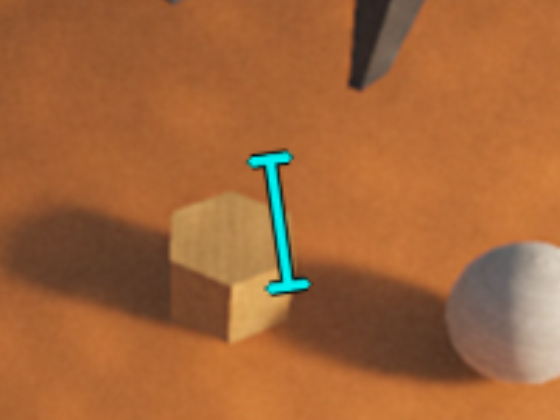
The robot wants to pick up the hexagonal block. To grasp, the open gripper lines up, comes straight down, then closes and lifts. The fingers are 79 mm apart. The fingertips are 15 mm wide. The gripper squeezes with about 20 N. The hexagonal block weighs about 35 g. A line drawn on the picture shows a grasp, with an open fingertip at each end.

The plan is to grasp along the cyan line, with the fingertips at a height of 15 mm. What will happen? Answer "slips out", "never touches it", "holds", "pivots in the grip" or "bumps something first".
bumps something first
